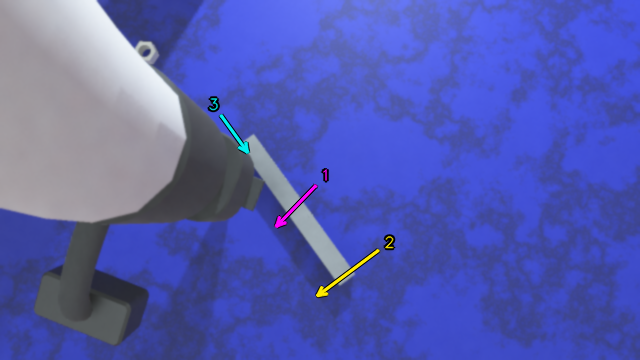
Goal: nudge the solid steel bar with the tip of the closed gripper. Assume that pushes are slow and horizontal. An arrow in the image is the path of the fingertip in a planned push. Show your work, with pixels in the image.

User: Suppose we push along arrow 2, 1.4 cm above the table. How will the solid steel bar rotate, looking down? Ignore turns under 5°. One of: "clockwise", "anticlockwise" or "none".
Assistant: Center of mass: (296, 208)
Path: (377, 250) to (317, 295)
Looking along the push, its line passes 7.8 cm left of the center of mass.
Pushing on the left turns it clockwise.
Answer: clockwise
